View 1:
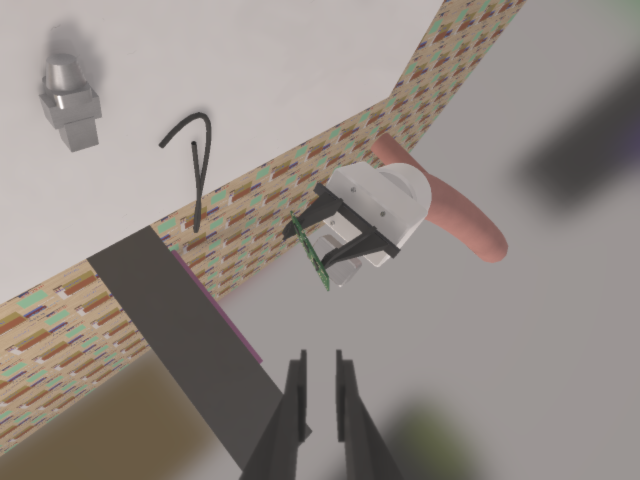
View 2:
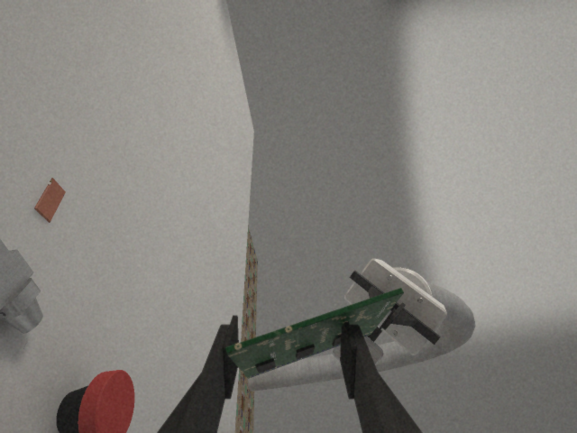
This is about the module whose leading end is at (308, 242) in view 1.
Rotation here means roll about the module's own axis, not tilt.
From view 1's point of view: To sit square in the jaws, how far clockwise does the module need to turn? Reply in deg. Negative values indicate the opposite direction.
-18.3
